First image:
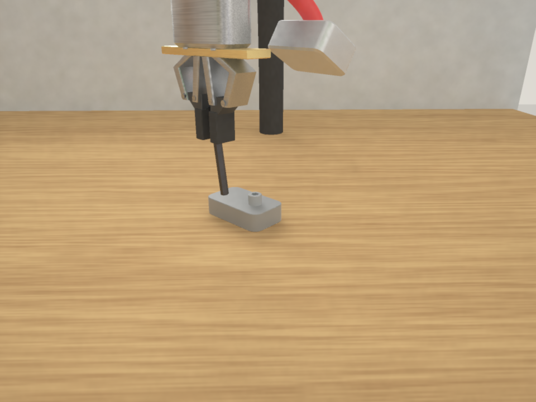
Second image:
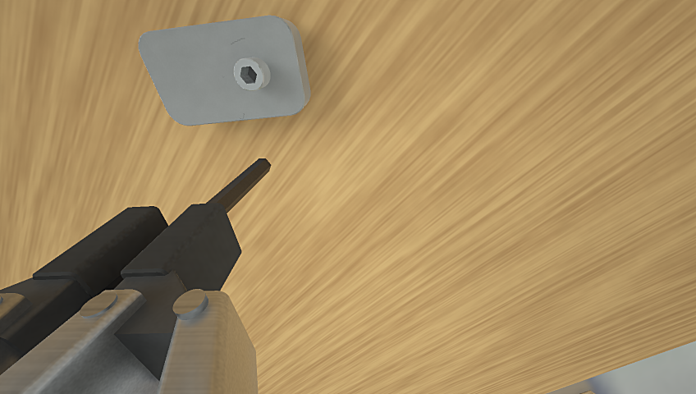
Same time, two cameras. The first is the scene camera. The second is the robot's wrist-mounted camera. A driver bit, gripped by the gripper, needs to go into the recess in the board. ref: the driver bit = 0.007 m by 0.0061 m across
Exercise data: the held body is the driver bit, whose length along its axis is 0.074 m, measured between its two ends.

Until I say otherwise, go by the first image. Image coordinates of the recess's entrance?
[254, 194]
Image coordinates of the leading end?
[224, 194]
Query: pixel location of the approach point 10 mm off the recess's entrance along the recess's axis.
[254, 183]
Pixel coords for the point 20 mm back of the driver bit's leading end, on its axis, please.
[221, 171]
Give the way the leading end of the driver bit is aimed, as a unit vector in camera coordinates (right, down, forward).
[0.10, 0.95, 0.28]
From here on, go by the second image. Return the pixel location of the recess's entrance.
[248, 75]
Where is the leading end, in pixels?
[264, 164]
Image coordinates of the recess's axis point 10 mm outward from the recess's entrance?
[238, 78]
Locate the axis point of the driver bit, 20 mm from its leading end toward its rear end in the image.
[240, 186]
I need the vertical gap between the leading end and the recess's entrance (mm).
9.8
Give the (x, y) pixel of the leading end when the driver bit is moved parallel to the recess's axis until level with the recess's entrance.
[271, 156]
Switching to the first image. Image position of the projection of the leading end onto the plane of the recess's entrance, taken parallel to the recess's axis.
[225, 205]
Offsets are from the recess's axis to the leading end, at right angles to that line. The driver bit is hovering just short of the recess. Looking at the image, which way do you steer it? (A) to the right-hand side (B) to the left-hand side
A
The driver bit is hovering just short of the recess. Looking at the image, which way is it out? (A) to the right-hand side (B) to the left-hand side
B
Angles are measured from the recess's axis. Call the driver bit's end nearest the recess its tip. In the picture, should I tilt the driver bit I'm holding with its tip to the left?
Yes
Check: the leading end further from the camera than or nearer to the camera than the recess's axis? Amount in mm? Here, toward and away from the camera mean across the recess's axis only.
24.1 mm nearer
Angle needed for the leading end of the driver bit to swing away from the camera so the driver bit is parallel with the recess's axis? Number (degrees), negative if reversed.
5.7
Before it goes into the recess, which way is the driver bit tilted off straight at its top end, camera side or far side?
Far side
